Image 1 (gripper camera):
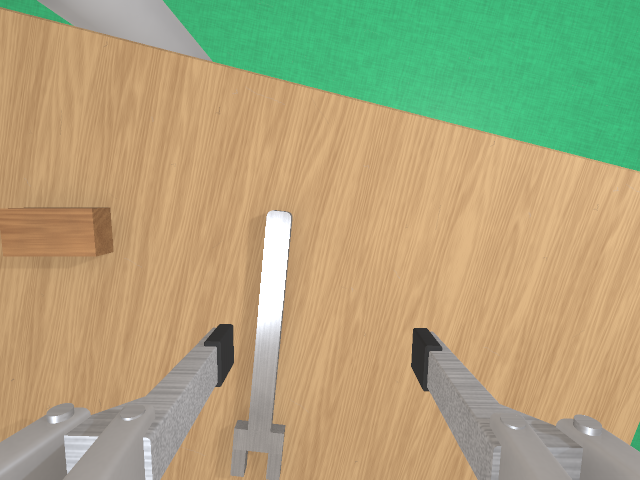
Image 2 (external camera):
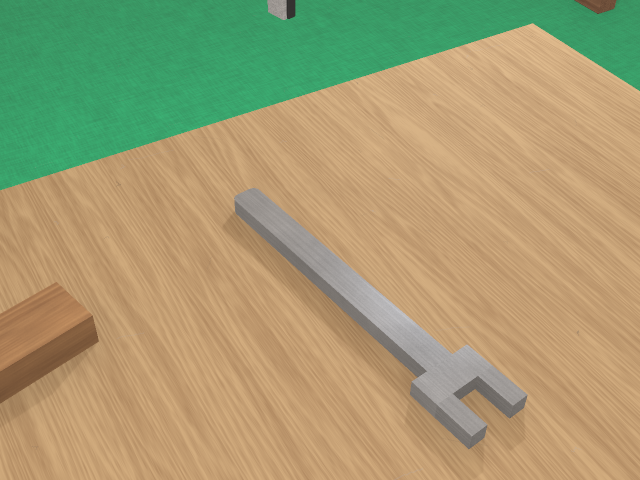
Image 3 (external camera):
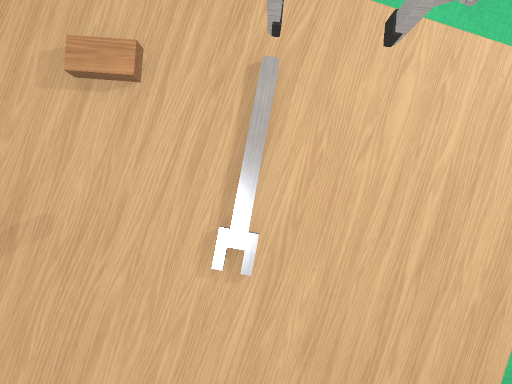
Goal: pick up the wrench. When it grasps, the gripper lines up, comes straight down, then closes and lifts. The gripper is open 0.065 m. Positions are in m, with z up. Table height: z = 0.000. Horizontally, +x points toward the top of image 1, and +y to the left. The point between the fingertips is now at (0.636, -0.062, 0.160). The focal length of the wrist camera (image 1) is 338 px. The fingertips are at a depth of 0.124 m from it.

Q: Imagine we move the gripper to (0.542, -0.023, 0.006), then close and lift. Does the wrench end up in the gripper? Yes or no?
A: Yes
